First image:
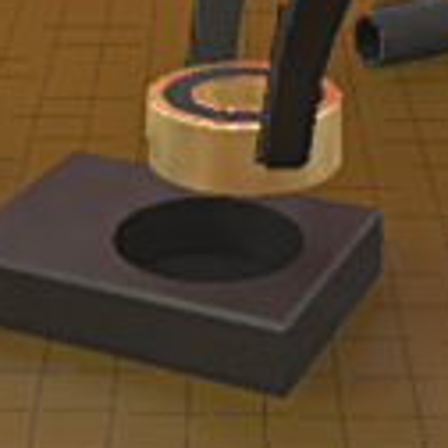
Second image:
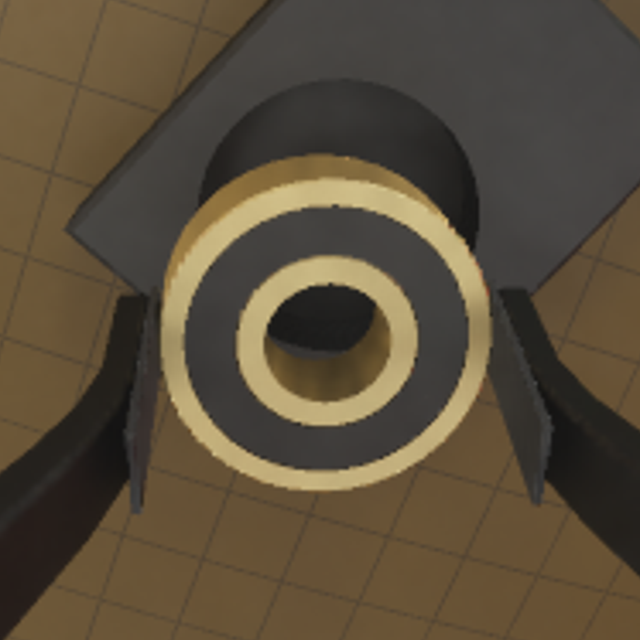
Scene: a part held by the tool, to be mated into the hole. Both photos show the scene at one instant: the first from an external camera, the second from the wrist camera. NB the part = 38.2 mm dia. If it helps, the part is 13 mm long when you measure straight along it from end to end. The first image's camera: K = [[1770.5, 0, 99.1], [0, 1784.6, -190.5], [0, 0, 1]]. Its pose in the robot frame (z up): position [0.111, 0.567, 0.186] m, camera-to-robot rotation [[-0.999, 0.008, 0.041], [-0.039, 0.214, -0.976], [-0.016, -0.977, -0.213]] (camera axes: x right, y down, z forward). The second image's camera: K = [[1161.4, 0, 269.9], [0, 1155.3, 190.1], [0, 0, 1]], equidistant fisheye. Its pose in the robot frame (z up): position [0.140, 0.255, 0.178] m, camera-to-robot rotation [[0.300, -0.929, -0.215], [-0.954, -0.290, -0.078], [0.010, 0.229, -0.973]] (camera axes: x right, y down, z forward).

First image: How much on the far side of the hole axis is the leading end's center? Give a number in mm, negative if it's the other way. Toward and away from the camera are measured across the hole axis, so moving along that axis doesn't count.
-2

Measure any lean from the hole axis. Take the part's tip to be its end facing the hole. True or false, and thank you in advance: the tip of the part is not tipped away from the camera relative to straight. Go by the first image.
True

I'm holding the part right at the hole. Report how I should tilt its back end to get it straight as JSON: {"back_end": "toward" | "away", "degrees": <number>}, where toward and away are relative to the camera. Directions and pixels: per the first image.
{"back_end": "toward", "degrees": 2.0}
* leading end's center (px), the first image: [244, 157]
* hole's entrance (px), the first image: [208, 237]
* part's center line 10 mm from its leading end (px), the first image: [243, 109]
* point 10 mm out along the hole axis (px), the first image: [208, 191]
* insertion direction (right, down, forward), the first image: [0.02, 0.98, 0.21]
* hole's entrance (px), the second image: [339, 219]
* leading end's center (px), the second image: [317, 305]
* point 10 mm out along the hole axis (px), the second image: [344, 239]
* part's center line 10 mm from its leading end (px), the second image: [325, 333]
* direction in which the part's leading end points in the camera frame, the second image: [-0.05, -0.23, 0.97]
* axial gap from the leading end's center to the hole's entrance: 18 mm
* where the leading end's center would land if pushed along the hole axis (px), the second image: [311, 263]
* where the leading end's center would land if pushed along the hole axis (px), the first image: [244, 241]

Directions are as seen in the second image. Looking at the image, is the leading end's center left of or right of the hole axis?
left
